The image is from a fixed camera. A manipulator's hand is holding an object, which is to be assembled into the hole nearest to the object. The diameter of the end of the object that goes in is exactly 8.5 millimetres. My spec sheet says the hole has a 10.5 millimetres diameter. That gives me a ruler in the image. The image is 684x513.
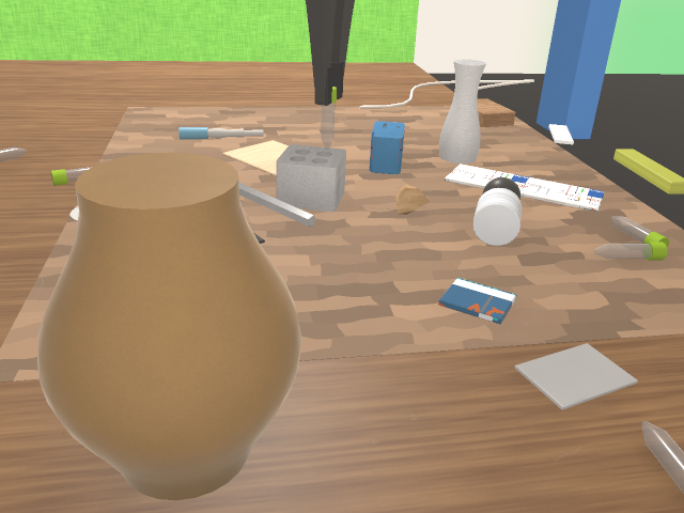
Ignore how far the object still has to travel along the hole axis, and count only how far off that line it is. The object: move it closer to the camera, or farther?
Closer
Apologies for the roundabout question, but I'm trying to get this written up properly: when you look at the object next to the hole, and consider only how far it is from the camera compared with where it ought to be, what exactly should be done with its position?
Move it closer to the camera
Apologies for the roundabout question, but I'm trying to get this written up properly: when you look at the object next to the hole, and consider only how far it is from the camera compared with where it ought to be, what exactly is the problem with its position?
It's too far from the camera
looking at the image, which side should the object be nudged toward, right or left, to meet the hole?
left
